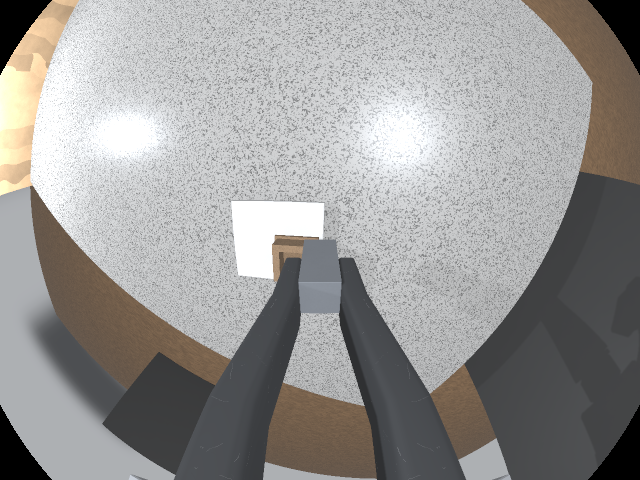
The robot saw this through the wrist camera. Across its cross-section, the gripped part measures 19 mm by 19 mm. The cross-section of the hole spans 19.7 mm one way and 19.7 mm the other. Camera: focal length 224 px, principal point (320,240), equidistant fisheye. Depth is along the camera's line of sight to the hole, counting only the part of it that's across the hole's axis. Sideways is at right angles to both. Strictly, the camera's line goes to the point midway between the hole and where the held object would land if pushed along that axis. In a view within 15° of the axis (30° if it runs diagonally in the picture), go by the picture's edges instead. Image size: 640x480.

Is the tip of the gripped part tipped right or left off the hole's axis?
Left

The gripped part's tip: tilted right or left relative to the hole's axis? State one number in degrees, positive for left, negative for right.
7

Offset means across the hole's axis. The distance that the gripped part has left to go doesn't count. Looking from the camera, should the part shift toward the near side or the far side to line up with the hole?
Far side

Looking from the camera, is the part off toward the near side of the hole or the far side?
Near side

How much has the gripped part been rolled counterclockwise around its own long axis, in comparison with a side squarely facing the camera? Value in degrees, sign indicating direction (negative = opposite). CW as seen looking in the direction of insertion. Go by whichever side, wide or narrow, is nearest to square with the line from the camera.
0

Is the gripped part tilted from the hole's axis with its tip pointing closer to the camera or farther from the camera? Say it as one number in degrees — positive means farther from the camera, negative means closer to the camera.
-4

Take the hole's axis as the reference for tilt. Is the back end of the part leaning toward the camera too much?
No

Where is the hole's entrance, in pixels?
(292,265)

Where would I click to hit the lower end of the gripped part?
(320,252)

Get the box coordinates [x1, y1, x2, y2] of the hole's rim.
[278, 251, 306, 278]

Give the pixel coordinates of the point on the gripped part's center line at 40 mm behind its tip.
(320,293)

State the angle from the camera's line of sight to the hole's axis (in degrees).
28°

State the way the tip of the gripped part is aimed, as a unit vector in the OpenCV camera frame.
[0.00, -0.43, 0.90]

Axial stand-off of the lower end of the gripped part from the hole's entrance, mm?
15 mm

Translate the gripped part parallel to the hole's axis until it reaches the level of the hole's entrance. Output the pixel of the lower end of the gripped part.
(322,244)
